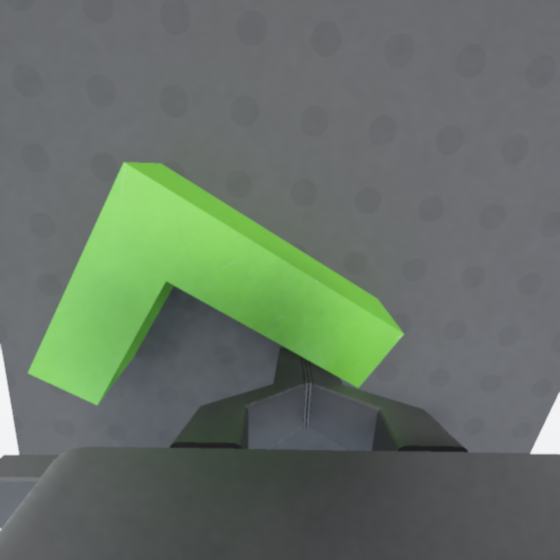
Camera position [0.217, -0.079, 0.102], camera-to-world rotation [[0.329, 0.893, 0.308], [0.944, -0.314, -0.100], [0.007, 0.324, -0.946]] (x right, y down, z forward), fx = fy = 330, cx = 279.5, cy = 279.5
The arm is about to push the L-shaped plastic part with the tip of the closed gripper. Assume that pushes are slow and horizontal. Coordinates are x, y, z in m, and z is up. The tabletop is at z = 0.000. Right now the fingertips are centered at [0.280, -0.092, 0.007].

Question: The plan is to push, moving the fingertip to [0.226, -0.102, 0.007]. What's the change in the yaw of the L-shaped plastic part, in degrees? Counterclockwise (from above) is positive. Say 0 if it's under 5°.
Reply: 36

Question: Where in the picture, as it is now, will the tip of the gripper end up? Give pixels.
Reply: [212, 228]
